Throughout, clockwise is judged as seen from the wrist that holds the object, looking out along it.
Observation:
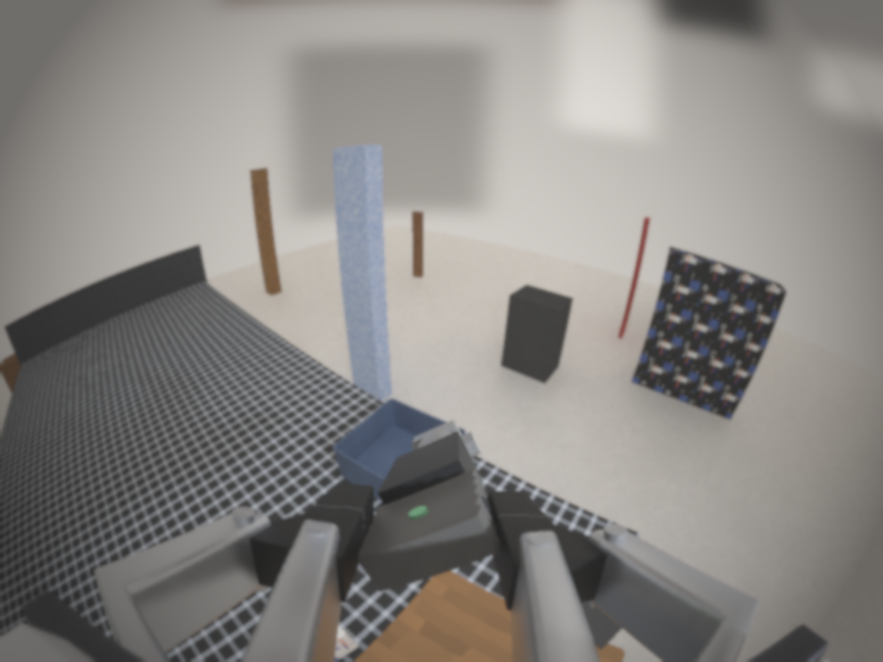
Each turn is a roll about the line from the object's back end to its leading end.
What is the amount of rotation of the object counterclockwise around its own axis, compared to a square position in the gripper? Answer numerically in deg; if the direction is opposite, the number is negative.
28
